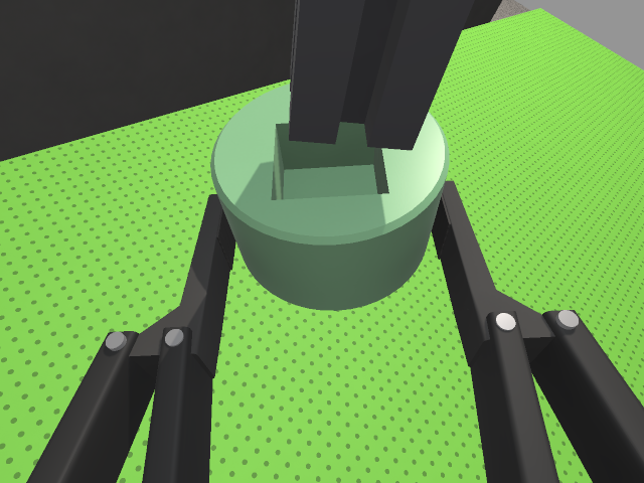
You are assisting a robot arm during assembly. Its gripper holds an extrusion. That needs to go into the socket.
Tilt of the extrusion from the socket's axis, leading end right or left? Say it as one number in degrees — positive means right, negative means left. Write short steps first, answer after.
Leading end at (347, 106)
20 mm back along its center line: (364, 29)
If it were straight, that would be at (347, 28)
The difference has a component of 16.9 px right
At about 4.58 px/mm, that's 16.9 / 4.58 = 3.7 mm
Its back end leans asin(3.7 / 20) = 11° that way, so its leading end points left
=> -11

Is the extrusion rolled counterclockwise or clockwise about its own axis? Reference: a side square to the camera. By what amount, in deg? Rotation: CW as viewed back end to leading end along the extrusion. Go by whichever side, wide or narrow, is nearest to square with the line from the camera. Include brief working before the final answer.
Across its leading end, its midline runs from (289, 100) to (403, 111)
Square to the camera, that would run from (290, 93) to (403, 118)
So it's rolled about 11° counterclockwise
=> Counterclockwise, 11°

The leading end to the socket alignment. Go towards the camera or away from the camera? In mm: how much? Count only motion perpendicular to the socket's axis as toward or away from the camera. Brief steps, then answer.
Leading end at (347, 106), socket at (327, 155)
Gap along the axis ≈ 15.2 mm
Pushed straight in, it lands at (347, 150)
Its miss has a component of 4.6 px away from the camera
Scale that way ≈ 2.39 px/mm
Offset = 4.6 / 2.39 = 1.9 mm
=> Towards, 1.9 mm

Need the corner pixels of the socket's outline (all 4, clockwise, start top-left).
(275, 123), (376, 117), (389, 193), (271, 200)
